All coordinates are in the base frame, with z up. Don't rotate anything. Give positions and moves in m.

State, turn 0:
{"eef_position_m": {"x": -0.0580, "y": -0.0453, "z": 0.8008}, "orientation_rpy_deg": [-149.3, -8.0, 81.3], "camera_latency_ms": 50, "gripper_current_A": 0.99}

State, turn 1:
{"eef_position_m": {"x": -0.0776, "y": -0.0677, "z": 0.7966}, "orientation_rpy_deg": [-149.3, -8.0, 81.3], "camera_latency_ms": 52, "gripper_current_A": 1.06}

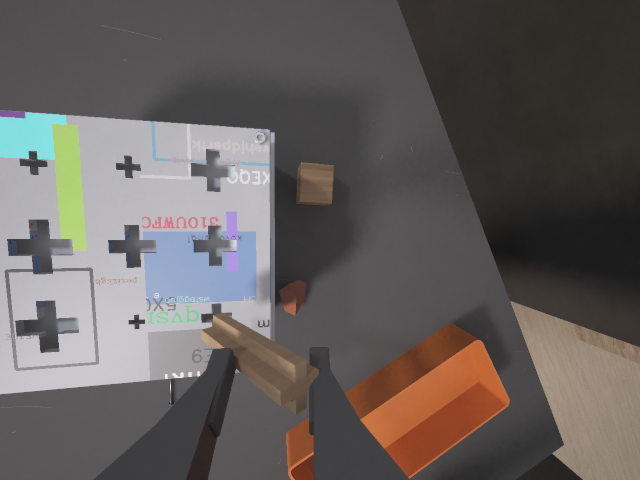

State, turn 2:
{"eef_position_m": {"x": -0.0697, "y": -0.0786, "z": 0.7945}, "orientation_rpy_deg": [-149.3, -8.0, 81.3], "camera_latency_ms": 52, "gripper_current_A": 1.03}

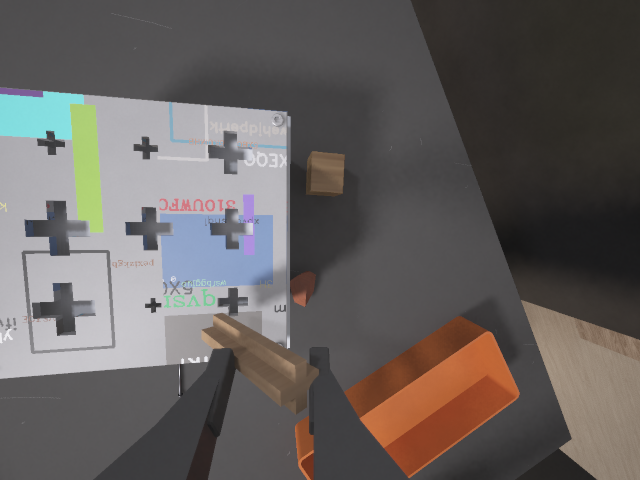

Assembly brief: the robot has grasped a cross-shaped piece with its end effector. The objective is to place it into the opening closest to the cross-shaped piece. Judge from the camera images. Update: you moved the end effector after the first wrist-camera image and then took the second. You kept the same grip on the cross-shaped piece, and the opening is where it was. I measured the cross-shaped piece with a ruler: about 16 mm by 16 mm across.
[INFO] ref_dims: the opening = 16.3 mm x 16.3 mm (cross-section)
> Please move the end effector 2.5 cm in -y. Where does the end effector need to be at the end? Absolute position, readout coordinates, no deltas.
{"x": -0.0697, "y": -0.1036, "z": 0.7945}
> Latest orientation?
[-149.3, -8.0, 81.3]
